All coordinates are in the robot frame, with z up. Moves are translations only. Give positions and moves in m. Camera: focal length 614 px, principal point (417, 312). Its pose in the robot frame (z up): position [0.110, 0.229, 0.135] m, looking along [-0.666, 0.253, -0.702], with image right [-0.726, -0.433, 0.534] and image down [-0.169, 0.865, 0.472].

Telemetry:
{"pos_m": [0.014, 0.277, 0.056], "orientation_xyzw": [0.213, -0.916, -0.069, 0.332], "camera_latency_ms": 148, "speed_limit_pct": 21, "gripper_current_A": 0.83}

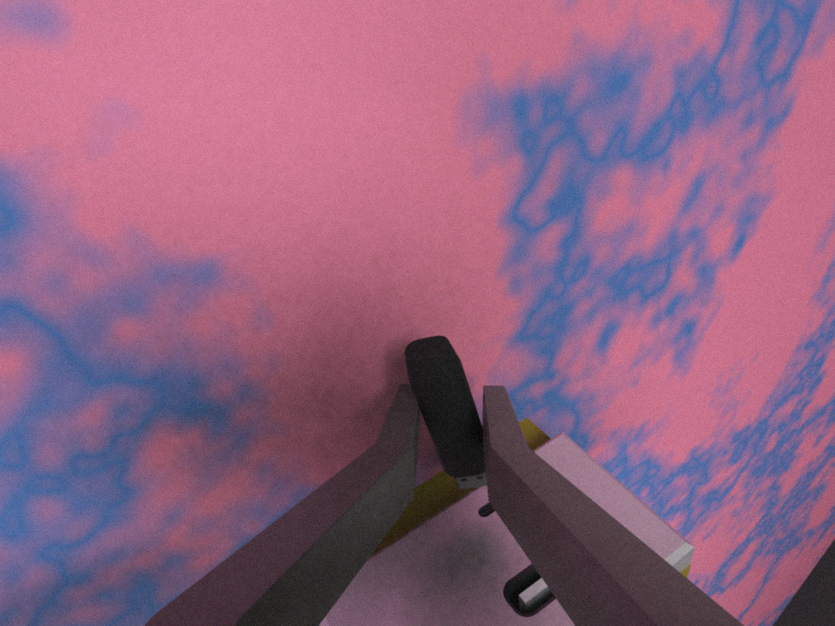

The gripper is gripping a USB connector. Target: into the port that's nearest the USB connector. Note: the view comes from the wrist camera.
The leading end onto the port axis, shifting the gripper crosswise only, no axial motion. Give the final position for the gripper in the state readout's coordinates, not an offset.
[0.011, 0.275, 0.057]
